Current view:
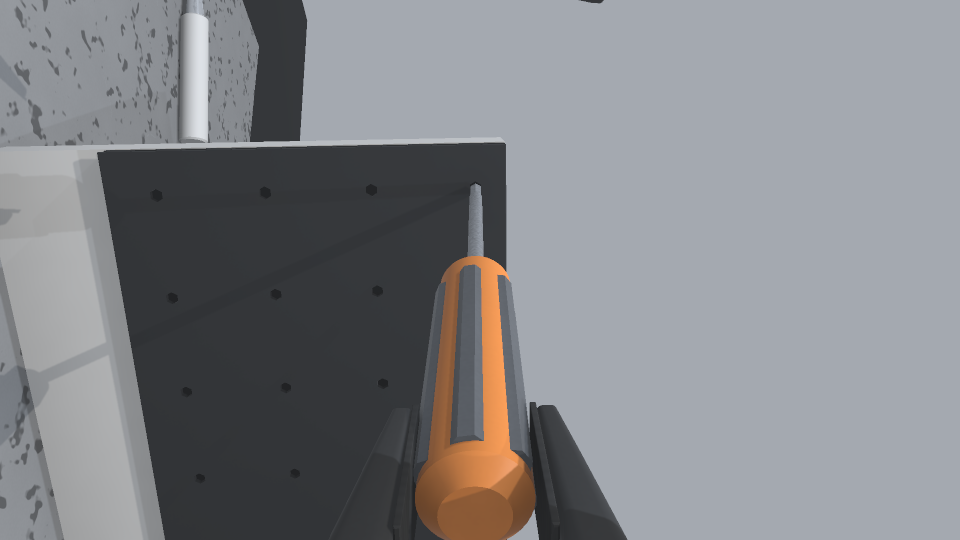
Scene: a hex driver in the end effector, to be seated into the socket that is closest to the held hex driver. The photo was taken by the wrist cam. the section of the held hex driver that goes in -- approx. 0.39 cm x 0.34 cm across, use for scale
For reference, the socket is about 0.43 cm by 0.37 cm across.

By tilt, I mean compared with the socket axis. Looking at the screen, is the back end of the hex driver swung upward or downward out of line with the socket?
downward
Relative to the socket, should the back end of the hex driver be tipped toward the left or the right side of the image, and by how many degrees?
Toward the right side, 4 degrees
